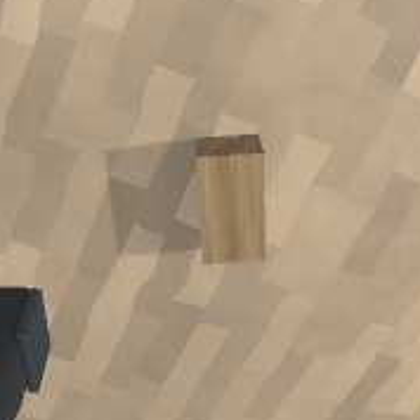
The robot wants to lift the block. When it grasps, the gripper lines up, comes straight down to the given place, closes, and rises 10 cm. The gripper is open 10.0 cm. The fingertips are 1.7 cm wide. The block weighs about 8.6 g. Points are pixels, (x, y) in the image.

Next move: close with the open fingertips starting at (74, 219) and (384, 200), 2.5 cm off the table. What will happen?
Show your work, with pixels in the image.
Way in: clear.
Between the pads: nothing. They close 0.9 cm short of it.
Answer: The fingers miss it, and close on air.
